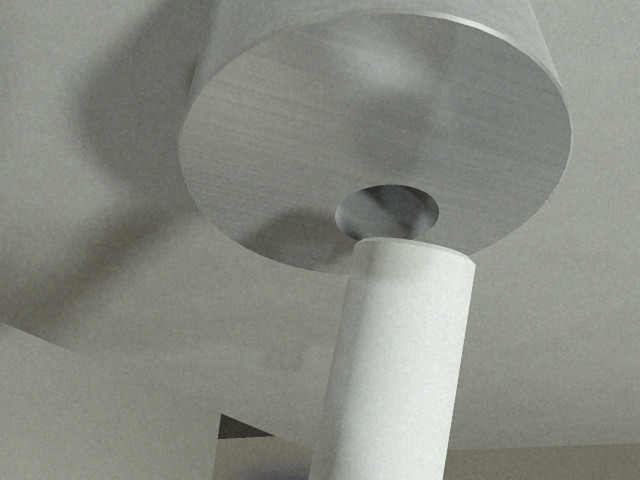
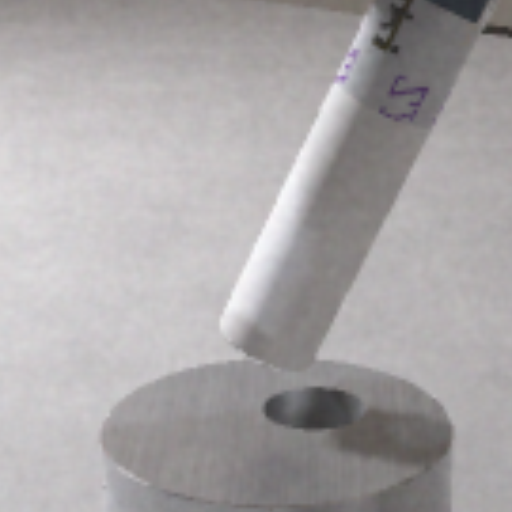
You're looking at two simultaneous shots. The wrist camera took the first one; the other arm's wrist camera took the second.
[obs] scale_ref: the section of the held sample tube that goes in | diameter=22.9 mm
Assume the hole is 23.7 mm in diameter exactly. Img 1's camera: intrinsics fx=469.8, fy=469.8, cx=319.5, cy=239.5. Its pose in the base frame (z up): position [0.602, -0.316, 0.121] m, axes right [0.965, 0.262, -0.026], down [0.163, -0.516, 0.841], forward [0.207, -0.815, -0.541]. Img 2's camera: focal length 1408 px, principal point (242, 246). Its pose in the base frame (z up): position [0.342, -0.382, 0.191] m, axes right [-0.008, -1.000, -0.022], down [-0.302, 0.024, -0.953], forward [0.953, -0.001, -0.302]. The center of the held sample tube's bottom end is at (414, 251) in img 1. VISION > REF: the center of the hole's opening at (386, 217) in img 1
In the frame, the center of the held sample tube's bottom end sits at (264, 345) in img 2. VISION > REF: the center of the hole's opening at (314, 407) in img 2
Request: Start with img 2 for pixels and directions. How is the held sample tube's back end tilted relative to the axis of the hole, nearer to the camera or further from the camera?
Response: nearer
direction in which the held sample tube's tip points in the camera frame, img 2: [-0.40, 0.85, 0.34]
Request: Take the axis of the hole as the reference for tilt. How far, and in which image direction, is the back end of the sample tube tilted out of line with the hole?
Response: 25° to the right
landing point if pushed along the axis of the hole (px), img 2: (265, 408)
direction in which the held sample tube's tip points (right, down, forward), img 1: [0.20, -0.97, 0.16]
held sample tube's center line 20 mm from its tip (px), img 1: (395, 355)
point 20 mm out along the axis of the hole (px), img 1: (391, 296)
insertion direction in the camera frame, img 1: [0.03, -0.84, 0.54]
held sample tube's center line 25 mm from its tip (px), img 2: (310, 251)
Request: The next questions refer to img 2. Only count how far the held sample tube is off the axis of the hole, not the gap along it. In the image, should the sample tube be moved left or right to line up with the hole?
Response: Right
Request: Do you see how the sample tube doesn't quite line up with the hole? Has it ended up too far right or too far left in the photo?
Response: It's ended up too far left.
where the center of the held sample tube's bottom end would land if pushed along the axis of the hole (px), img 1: (408, 188)
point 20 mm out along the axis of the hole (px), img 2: (313, 326)
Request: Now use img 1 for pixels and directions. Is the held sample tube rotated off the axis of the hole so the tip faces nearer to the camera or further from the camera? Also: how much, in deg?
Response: nearer, 21°
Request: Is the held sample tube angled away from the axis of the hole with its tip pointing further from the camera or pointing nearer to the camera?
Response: nearer
